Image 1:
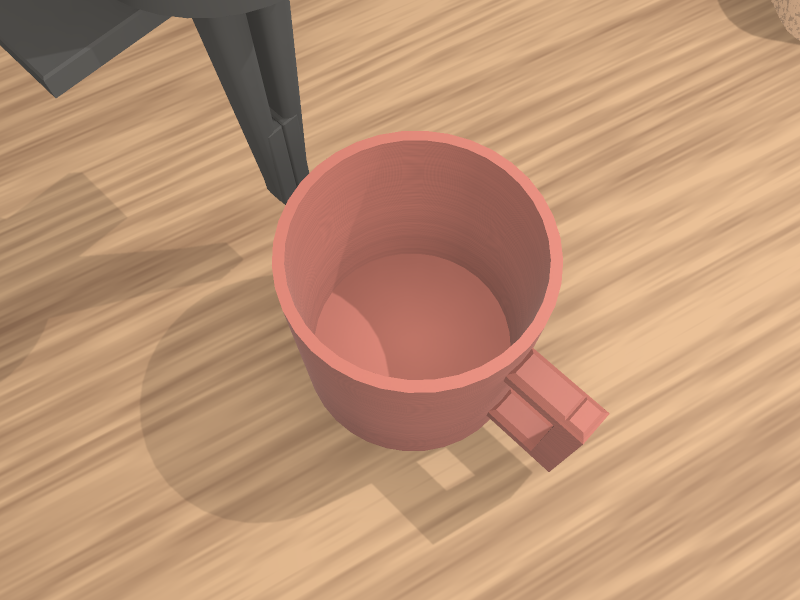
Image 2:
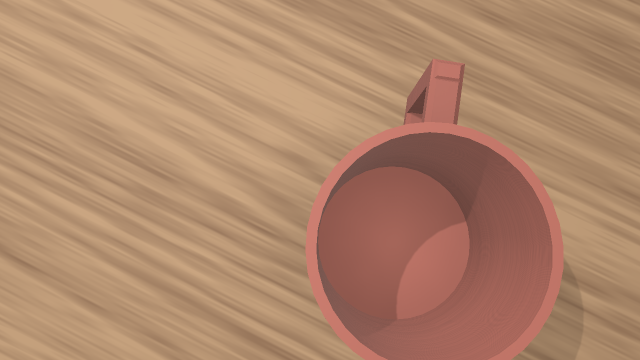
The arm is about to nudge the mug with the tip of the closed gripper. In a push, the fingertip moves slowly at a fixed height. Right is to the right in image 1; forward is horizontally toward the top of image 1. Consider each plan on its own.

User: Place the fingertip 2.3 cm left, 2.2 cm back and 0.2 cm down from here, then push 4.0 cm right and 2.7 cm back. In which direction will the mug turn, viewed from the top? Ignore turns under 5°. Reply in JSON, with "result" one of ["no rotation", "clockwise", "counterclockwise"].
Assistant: {"result": "counterclockwise"}

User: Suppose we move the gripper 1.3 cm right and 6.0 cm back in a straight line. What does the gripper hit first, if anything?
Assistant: The mug

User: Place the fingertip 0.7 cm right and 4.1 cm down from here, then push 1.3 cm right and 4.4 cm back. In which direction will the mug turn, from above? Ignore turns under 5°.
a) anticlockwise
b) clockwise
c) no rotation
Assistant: a

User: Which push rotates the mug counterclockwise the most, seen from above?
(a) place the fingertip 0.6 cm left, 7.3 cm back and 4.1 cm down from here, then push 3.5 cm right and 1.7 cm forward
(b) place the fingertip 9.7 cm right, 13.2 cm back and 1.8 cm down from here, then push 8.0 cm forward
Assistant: (b)

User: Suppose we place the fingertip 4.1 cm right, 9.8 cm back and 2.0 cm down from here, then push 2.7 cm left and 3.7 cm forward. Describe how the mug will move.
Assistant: It slides, and turns clockwise by about 35° (seen from above).

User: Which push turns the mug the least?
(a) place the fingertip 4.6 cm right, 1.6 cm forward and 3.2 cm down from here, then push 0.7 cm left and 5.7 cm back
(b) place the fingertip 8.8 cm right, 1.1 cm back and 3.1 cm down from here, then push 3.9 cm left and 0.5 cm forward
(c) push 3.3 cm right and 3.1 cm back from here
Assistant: (c)
